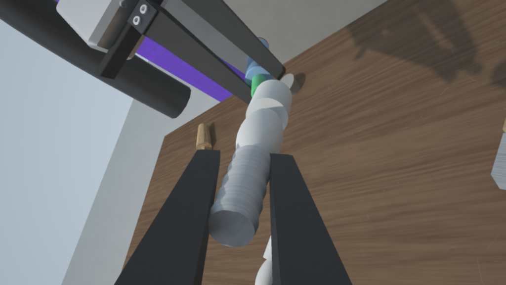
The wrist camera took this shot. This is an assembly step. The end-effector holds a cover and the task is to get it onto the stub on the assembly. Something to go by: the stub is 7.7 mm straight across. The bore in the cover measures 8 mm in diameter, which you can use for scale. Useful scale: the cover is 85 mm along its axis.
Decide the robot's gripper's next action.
Tilt the cover's back end 9° to the right and 4° toward the viewer, pivoting on its leading end. Move the cover 0.6 cm to the left and 0.2 cm away from the viewer. Then push it straight on.
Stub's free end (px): (259, 94)
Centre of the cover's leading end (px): (273, 97)
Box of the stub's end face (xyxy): [252, 87, 265, 100]
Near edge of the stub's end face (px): (258, 87)
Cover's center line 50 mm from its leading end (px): (254, 155)
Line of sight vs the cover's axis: 23°
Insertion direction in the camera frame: [0.01, -0.41, 0.91]
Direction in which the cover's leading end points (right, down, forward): [0.16, -0.48, 0.86]
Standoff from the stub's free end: 1.2 cm
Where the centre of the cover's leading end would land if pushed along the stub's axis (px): (272, 89)
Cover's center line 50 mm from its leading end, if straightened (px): (279, 144)
